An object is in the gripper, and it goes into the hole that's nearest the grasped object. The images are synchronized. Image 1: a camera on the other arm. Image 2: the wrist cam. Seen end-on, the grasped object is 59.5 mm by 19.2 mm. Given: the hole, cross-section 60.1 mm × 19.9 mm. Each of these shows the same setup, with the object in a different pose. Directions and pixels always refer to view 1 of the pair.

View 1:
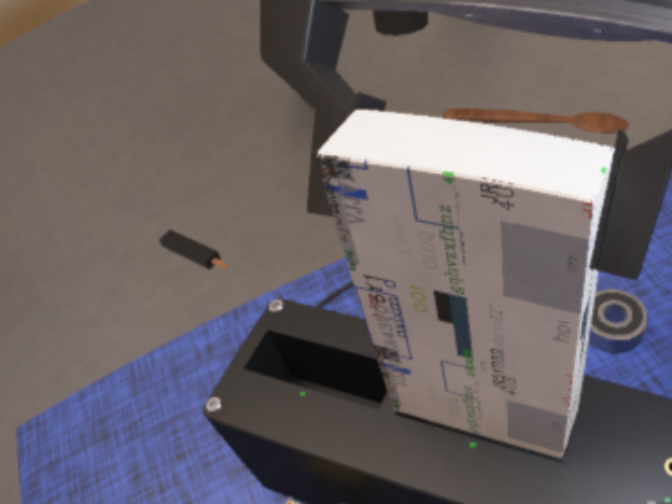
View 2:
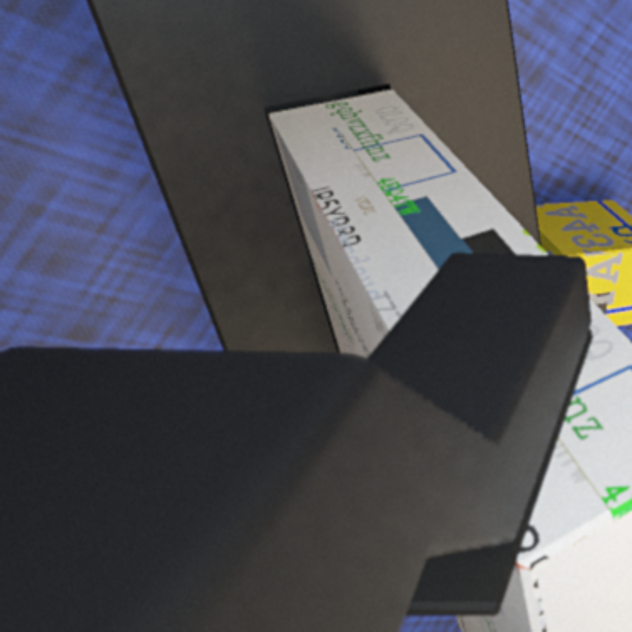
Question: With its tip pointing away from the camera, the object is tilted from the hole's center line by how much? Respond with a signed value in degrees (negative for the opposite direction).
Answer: 0
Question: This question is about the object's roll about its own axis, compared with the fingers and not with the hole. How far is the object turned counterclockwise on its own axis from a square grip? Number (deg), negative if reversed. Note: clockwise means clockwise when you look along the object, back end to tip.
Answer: 0
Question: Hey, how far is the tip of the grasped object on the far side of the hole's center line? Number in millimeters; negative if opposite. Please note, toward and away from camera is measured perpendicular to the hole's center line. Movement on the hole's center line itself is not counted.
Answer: 0.0
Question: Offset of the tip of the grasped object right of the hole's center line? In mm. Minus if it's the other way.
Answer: 0.0
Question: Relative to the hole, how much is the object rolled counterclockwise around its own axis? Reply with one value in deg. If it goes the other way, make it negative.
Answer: 0

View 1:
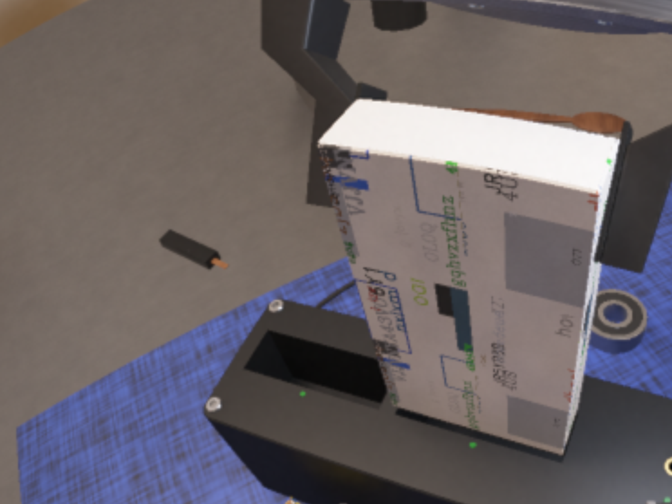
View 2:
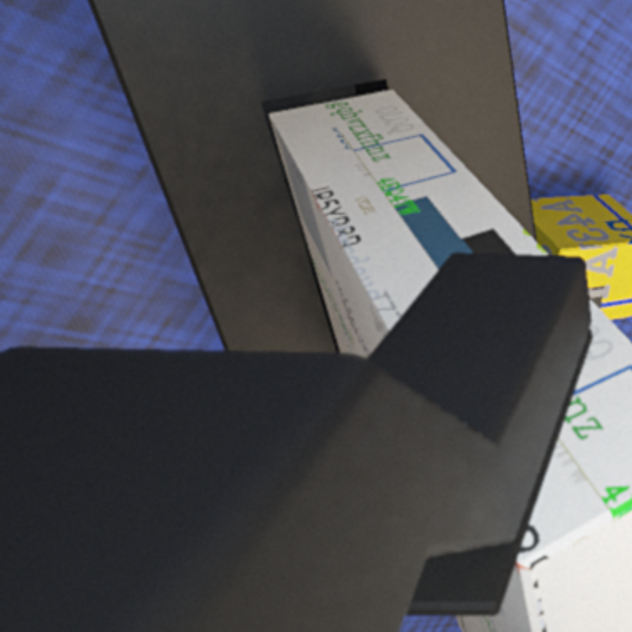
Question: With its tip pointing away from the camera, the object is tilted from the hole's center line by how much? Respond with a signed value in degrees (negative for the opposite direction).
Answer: 0
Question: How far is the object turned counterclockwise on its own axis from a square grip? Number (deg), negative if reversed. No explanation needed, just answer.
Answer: 0
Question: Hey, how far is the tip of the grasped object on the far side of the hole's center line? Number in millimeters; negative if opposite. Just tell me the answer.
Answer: 0.1
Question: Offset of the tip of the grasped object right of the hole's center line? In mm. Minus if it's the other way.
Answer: -0.1
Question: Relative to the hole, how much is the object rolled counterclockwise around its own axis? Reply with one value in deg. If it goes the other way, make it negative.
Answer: 0

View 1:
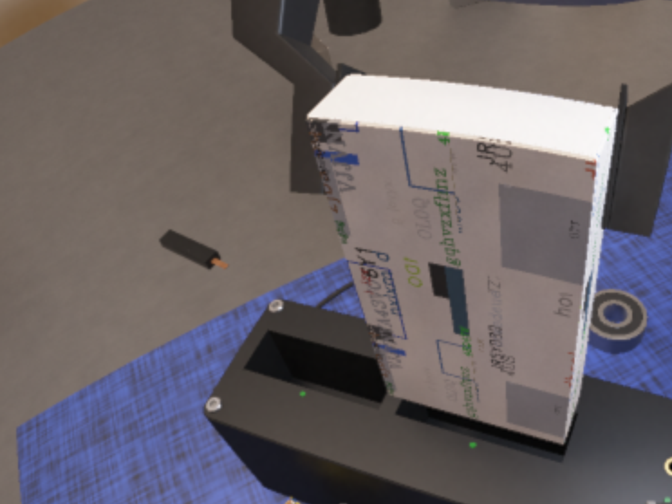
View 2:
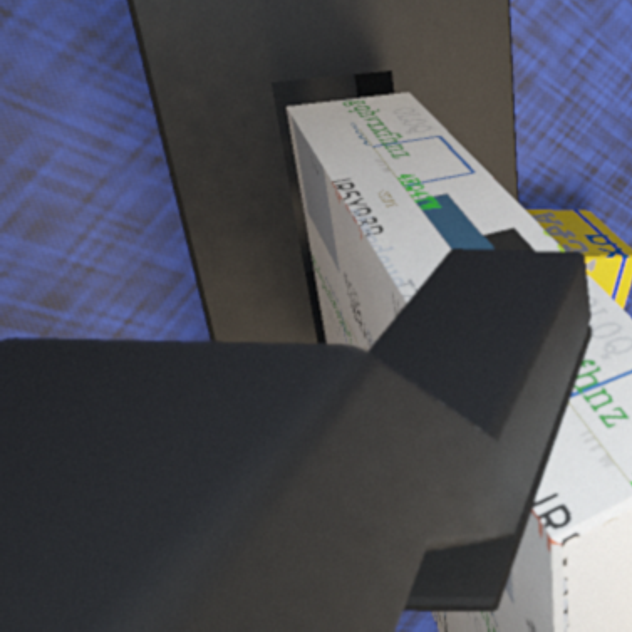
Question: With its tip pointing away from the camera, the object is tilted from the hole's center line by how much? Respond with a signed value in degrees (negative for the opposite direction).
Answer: 0
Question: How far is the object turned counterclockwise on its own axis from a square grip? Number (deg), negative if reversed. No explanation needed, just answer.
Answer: -5
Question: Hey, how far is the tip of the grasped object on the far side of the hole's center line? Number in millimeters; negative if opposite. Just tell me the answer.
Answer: 0.2
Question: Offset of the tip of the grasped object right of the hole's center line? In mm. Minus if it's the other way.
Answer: -0.1
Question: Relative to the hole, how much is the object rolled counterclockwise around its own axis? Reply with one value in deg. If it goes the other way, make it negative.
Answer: 0

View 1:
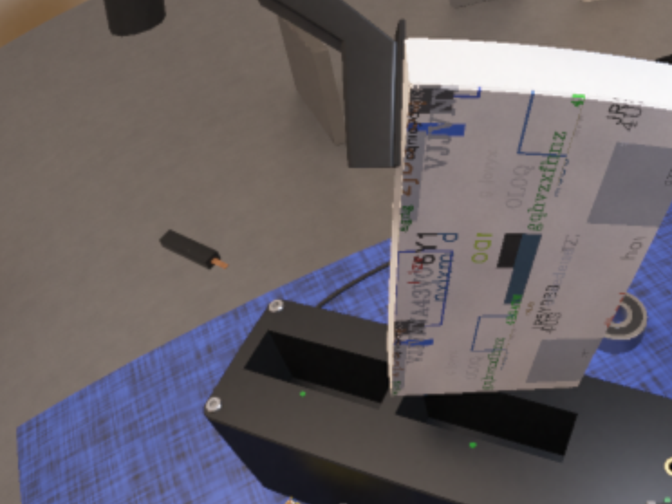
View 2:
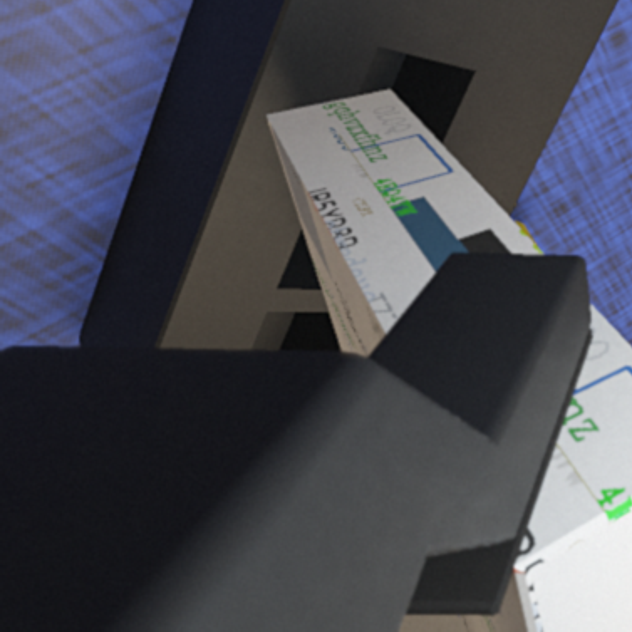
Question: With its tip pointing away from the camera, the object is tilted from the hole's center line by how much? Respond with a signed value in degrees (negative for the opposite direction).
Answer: 2
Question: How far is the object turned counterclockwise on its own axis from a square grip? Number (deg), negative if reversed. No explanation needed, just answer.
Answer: 1
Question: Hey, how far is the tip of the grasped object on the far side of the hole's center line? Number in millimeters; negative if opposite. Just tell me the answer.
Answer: 5.8
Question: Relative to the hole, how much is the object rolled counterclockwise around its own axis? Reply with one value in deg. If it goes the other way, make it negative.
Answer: 28
